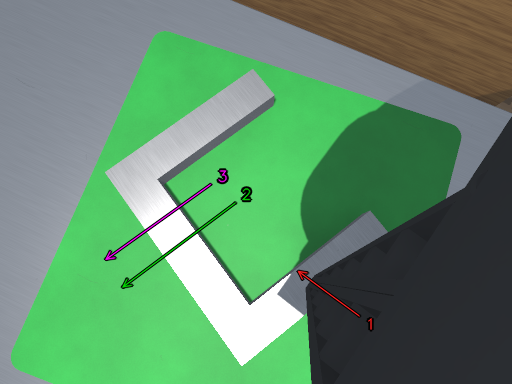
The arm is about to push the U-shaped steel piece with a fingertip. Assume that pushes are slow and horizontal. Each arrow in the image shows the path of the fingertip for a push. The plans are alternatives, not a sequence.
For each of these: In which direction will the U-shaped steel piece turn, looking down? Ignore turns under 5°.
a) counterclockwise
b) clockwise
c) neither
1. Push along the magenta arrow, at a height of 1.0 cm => a
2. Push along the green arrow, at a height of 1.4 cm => a
